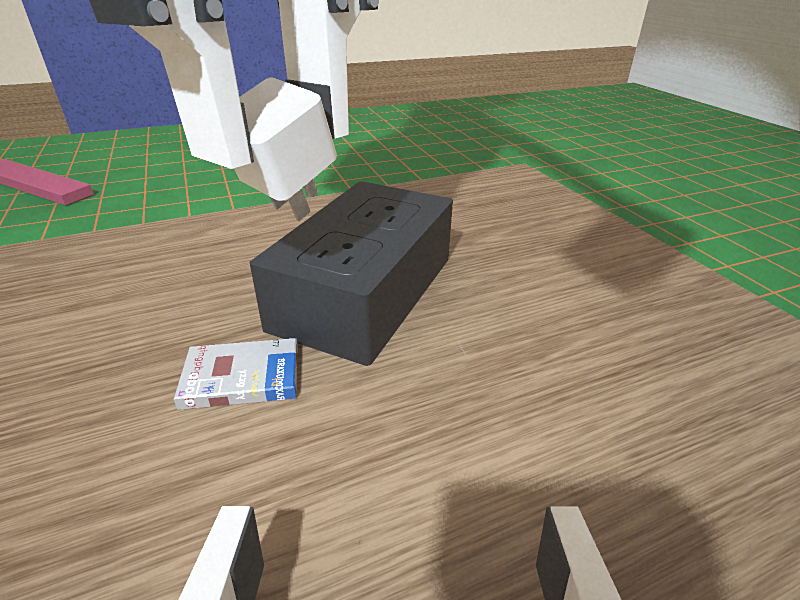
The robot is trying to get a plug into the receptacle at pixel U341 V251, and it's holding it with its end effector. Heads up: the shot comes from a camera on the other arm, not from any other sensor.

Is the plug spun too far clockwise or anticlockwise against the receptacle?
clockwise
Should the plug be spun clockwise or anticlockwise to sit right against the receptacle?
anticlockwise
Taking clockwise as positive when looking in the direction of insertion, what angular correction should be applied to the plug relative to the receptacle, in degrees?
-16°
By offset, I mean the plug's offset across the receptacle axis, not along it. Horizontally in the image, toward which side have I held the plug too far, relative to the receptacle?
The left.
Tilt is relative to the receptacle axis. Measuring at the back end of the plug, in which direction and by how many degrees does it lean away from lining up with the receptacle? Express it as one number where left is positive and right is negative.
+11°
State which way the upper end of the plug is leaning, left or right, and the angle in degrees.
Left, 11 degrees
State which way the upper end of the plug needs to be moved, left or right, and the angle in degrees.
Right, 11 degrees
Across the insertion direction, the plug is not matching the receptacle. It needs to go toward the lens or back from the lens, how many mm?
Back from the lens, 10.3 mm.
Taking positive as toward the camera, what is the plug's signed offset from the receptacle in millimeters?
+10.3 mm
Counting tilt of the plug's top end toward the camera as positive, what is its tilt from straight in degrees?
16°
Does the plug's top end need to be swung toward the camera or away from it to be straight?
The top end needs to be swung away from the camera.
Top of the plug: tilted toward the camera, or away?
Toward
